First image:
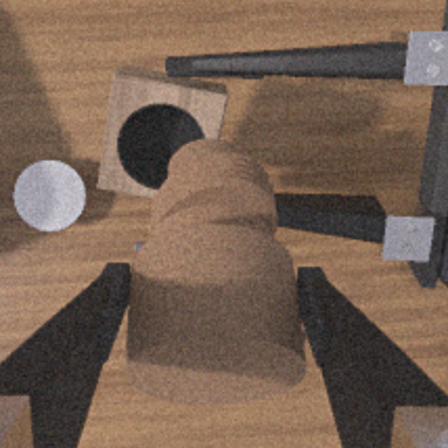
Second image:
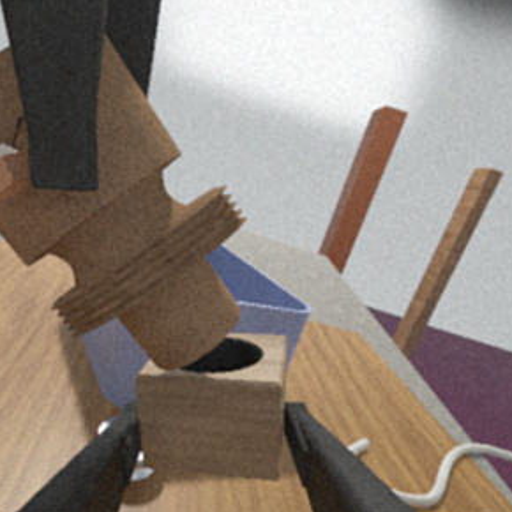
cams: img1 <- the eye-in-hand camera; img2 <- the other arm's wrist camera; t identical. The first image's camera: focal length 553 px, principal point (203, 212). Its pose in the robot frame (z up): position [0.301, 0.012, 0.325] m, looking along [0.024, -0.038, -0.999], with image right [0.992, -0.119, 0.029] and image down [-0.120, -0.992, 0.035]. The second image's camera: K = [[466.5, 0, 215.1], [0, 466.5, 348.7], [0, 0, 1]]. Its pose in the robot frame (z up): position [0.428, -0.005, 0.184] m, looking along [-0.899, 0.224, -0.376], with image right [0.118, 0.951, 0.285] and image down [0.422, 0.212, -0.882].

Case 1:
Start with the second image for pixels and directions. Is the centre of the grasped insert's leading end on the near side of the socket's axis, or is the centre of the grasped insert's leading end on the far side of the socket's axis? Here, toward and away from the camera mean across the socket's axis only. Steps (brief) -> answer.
The second image: tip at (199, 339), socket at (213, 353)
The first image: tip at (210, 166), socket at (161, 148)
Let g be the gap along the axis, d the offset away from the second image's camera, and s the offset to the right in the second image
s ≈ -4.1 mm
In the second image it looks 4.1 mm out along the axis: 0.93 g + 0.37 d + 0.01 s = 4.1
In the first image it looks 17.5 mm across the axis (right is positive): -0.94 d - 0.35 s = 17.5
Solving: g = 11.3 mm, d = -17.1 mm
=> Near side
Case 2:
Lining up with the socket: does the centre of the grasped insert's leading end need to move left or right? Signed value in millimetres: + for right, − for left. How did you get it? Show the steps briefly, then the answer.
Tip at (199, 339), socket at (213, 353)
Gap along the axis ≈ 11.2 mm
Pushed straight in, it lands at (201, 375)
Its miss has a component of 13.4 px left
Scale that way ≈ 3.28 px/mm
Offset = 13.4 / 3.28 = 4.1 mm
=> 4.1
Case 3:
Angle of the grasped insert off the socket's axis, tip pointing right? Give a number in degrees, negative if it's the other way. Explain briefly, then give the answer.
Tip at (199, 339)
50 mm back along its center line: (83, 181)
If it were straight, that would be at (192, 143)
The difference has a component of 111.3 px left
At about 4.13 px/mm, that's 111.3 / 4.13 = 26.9 mm
Its tail end leans asin(26.9 / 50) = 33° that way, so its tip points right
=> 33
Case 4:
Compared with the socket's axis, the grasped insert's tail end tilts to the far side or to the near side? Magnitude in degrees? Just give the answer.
0°
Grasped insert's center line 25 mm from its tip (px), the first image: (211, 225)
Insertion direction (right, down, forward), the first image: [0.01, -0.34, 0.94]
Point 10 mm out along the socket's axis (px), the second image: (213, 323)
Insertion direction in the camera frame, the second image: [0.02, 0.93, 0.36]
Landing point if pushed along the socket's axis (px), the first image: (209, 158)
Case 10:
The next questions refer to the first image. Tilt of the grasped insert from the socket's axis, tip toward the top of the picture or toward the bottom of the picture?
Up
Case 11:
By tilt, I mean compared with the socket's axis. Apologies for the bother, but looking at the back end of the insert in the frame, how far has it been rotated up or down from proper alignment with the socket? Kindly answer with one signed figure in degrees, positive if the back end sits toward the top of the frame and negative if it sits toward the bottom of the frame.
-33°
